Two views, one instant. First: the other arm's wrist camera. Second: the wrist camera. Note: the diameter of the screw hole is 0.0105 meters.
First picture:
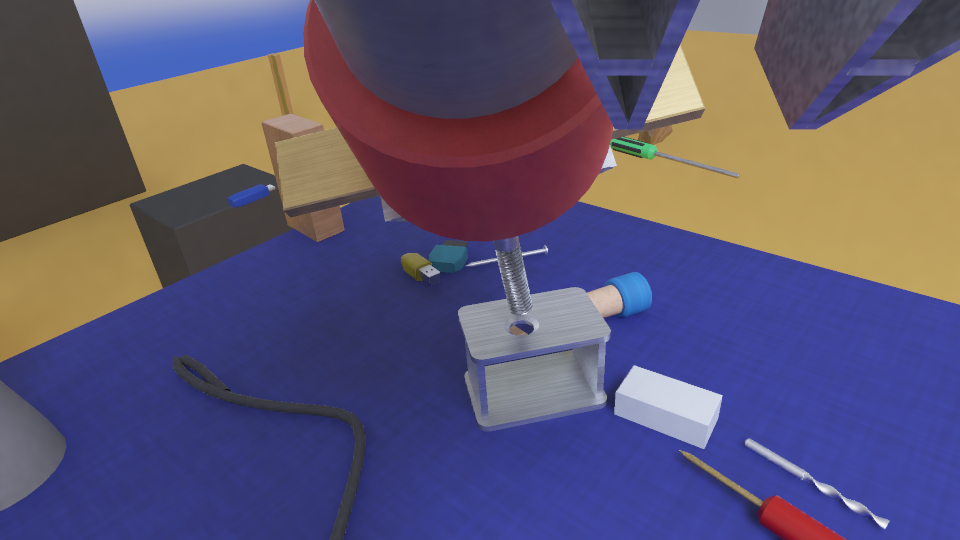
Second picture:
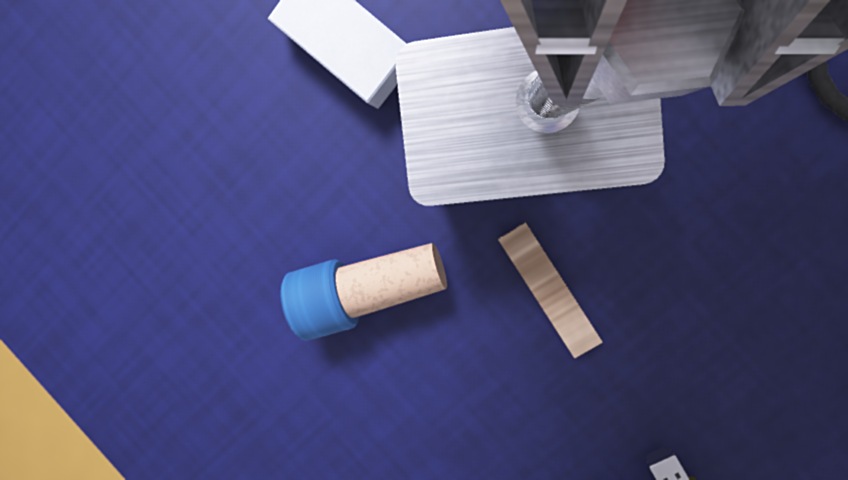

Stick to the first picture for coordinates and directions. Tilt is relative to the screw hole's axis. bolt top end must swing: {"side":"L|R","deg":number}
{"side":"R","deg":8.4}
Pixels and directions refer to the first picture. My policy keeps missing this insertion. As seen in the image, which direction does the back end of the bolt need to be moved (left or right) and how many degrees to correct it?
Right, 8.4 degrees
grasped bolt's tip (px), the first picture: (521, 309)
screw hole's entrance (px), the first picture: (521, 325)
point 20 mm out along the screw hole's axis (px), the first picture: (520, 285)
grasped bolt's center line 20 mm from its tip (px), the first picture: (512, 268)
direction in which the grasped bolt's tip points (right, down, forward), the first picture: [0.21, 0.83, 0.52]
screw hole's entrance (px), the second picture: (547, 100)
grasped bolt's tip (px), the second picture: (549, 96)
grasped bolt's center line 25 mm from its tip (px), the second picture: (581, 75)
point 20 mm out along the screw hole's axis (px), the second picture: (554, 86)
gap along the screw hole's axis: 8 mm
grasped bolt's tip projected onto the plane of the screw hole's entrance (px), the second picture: (547, 101)
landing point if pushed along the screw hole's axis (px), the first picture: (521, 324)
